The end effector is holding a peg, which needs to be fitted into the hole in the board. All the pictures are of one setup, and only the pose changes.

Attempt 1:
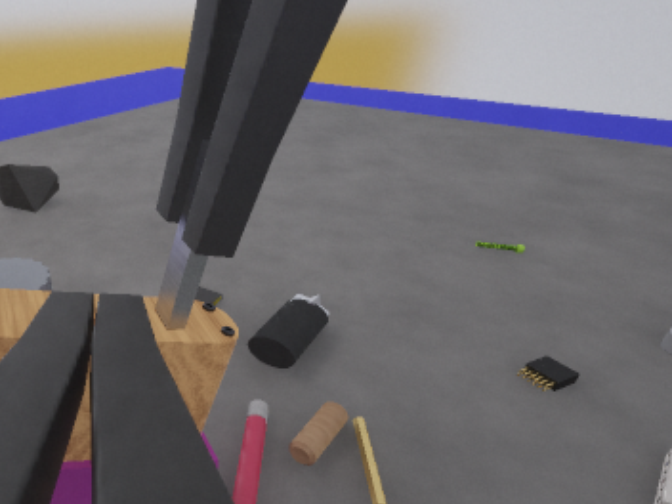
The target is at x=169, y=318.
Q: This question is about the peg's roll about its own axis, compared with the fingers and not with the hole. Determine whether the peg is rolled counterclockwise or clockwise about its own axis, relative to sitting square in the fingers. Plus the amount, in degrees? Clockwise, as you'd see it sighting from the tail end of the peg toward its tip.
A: 0.0°
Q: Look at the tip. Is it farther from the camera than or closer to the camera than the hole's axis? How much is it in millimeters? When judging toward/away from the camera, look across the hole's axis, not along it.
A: 0 mm
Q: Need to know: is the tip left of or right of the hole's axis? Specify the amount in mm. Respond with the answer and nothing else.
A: 0 mm

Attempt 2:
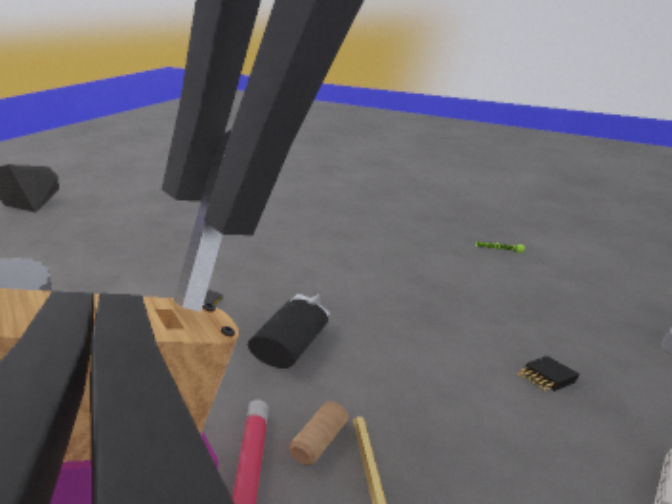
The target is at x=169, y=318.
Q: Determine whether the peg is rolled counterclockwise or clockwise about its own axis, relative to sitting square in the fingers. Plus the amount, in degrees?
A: Clockwise, 23.9°
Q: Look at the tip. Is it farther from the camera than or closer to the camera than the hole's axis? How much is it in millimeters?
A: Farther, 3 mm
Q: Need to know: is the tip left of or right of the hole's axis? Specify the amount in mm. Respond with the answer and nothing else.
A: Right, 4 mm

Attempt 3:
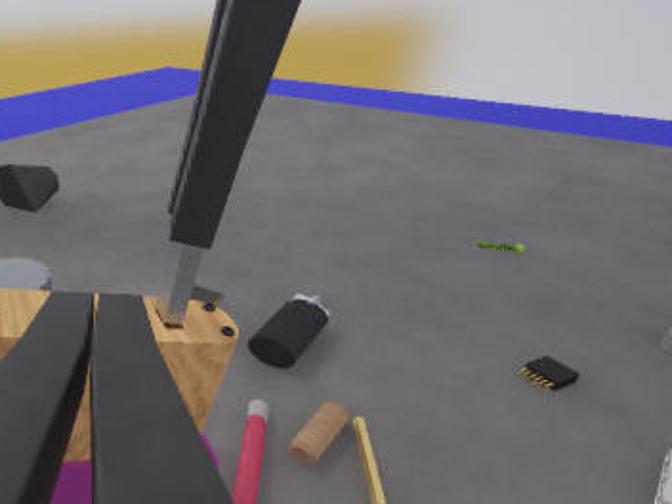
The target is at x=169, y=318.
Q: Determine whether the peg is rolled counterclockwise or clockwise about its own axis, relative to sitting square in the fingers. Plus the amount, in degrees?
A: Counterclockwise, 14.2°
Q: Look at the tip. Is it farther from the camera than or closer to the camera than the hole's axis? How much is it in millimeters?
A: Farther, 1 mm
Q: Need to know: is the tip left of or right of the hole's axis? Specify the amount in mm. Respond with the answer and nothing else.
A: Left, 1 mm

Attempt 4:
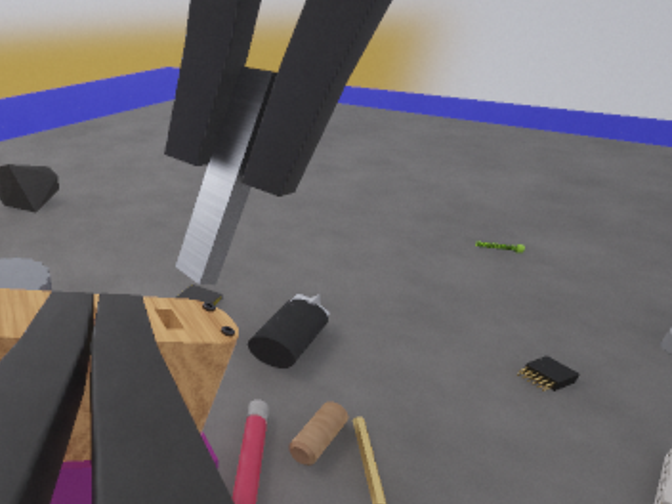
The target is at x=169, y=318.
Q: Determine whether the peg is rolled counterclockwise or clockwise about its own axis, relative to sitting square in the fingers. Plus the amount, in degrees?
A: Clockwise, 25.1°
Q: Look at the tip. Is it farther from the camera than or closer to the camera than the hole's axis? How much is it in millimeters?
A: Closer, 7 mm
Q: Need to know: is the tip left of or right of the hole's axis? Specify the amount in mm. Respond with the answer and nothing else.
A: Right, 3 mm

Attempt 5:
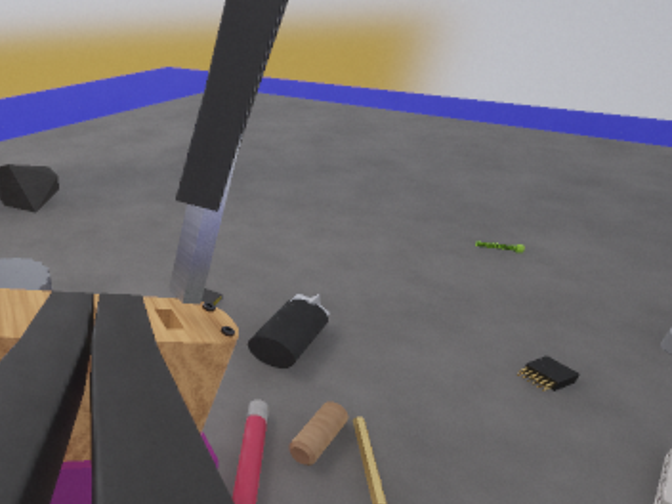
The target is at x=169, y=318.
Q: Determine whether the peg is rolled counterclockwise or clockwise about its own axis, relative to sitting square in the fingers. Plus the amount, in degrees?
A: Counterclockwise, 30.4°
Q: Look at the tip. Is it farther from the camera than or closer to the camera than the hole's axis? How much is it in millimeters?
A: Farther, 4 mm
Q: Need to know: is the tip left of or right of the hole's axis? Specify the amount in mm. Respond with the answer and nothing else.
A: Right, 2 mm

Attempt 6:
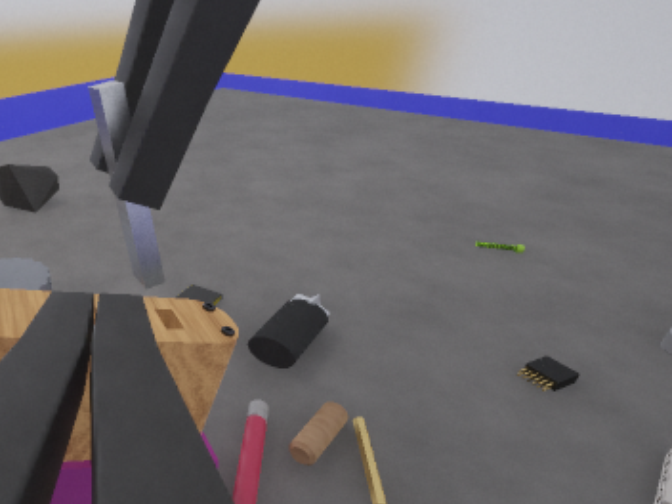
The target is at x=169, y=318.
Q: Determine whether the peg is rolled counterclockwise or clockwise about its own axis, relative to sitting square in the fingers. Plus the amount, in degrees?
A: Counterclockwise, 2.6°
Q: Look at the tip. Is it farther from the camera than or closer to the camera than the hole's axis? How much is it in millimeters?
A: Closer, 5 mm
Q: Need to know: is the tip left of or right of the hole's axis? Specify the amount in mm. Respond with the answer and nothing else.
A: Left, 9 mm

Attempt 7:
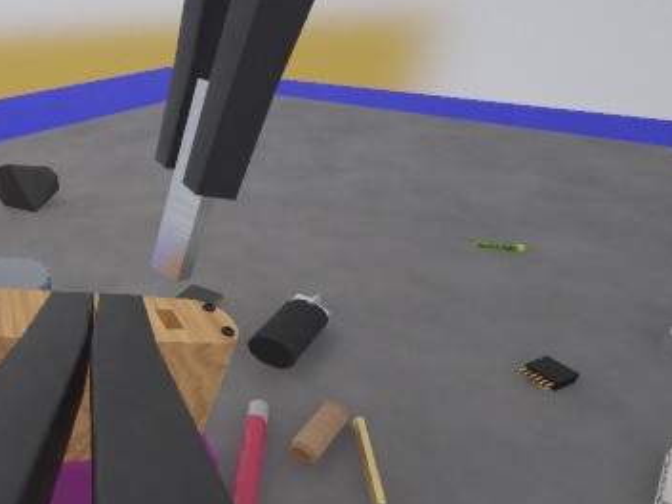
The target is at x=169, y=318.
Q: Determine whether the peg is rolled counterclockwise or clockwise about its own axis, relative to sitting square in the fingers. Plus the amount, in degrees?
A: Counterclockwise, 25.0°
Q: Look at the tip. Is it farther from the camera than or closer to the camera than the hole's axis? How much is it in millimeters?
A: Farther, 2 mm
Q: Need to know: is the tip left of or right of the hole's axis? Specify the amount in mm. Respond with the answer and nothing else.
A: Left, 4 mm
